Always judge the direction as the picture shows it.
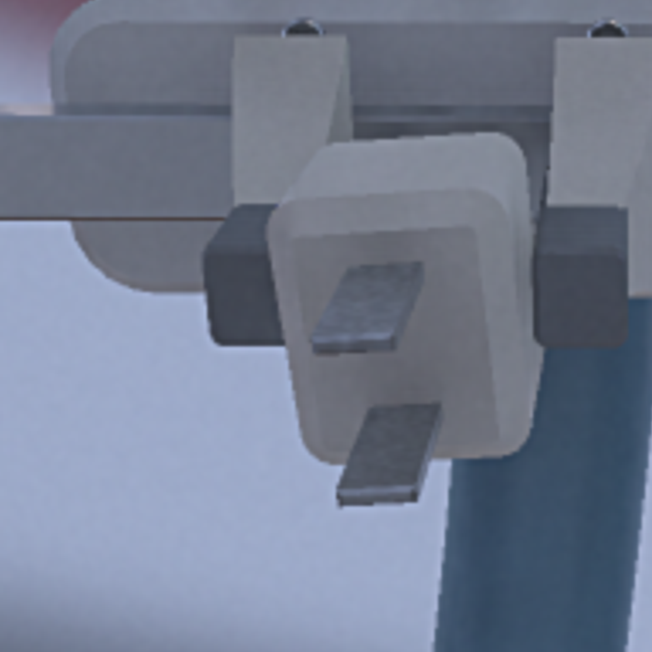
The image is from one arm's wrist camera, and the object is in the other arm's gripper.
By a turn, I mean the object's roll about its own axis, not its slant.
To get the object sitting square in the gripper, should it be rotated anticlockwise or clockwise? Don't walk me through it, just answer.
Clockwise
